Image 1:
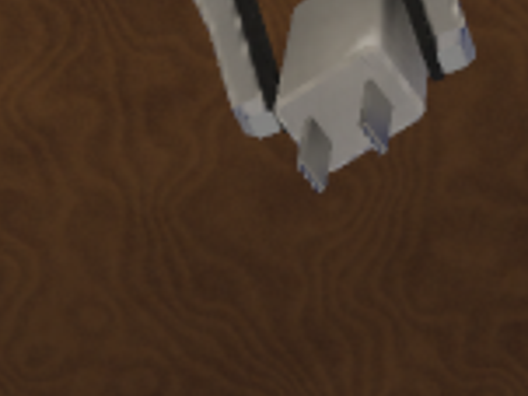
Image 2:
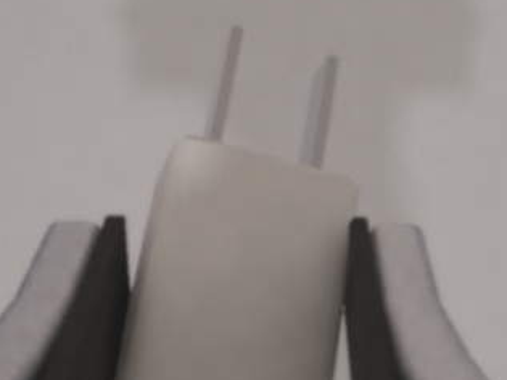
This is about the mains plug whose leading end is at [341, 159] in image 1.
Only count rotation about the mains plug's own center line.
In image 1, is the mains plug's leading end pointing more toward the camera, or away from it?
toward

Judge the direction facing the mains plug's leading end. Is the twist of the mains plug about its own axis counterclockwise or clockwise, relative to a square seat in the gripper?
counterclockwise

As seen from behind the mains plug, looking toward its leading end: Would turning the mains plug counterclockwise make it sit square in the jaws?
yes

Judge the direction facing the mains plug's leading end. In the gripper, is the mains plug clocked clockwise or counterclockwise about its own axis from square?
counterclockwise

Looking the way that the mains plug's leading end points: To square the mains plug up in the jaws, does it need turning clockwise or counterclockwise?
counterclockwise
